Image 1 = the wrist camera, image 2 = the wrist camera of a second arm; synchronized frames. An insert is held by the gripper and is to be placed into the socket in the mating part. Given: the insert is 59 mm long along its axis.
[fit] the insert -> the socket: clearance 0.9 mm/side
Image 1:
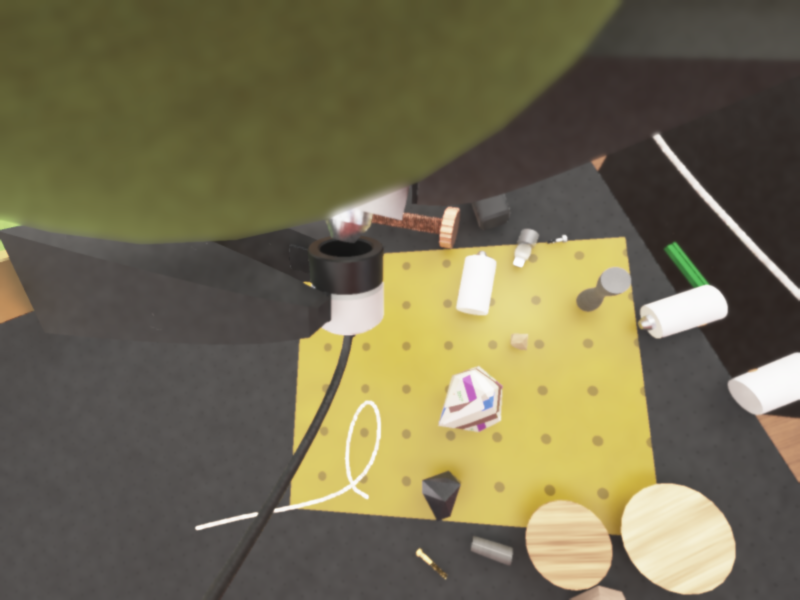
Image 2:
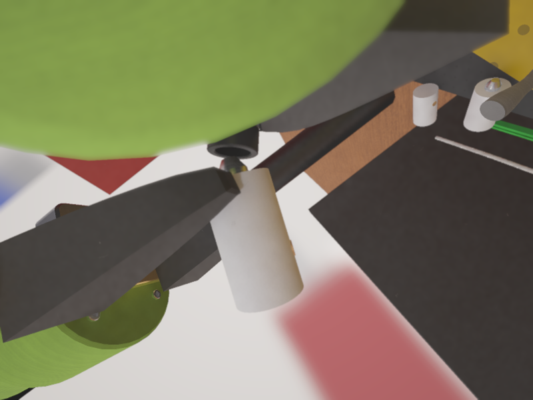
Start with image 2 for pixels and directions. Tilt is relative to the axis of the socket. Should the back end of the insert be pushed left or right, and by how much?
Left, 20°
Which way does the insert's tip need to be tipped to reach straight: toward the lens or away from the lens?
Away from the lens, by 2°.
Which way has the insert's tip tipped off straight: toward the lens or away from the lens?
Toward the lens, by 2°.
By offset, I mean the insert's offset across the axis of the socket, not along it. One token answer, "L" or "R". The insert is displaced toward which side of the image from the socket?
L
